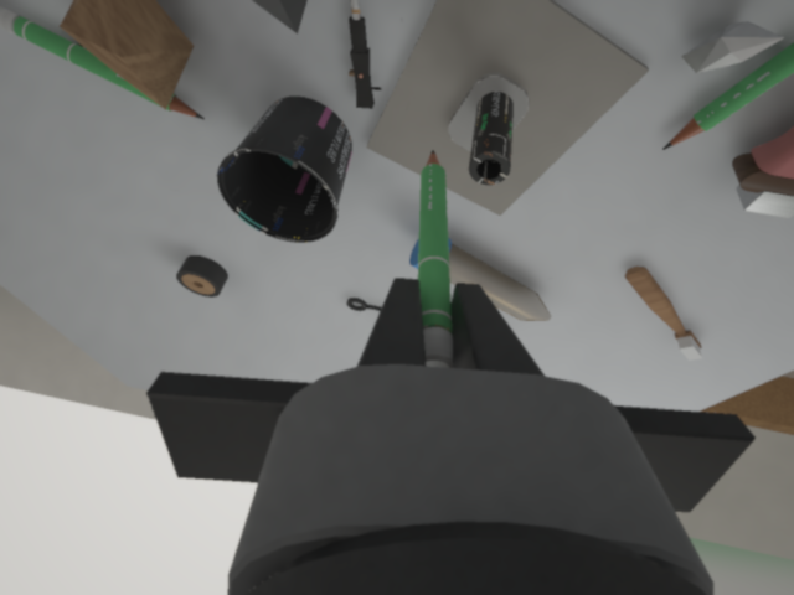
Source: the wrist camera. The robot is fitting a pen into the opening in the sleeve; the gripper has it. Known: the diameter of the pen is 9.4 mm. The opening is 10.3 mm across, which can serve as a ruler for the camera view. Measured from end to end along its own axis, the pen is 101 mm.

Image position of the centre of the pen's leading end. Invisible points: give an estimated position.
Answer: [433, 150]
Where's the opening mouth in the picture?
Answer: [489, 169]
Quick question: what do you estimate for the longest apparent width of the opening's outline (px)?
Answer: 26
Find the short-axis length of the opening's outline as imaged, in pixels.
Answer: 20
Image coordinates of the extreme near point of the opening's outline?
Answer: [491, 159]
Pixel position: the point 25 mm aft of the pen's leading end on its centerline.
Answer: [433, 187]
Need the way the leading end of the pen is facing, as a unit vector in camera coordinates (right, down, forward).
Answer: [0.05, -0.76, 0.65]
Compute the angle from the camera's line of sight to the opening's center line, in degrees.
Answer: 38
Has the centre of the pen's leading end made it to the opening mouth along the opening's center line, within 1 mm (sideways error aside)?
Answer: Yes
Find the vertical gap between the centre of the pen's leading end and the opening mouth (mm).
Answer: 1
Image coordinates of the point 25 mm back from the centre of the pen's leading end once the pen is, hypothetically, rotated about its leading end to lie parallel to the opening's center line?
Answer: [423, 192]
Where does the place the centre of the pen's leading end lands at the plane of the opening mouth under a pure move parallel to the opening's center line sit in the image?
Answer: [433, 149]
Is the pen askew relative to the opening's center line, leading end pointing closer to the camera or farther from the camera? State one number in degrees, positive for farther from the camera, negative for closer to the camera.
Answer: 7
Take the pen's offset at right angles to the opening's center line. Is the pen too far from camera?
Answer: No
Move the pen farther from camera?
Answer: Yes
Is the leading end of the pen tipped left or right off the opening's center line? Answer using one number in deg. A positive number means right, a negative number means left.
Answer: -7
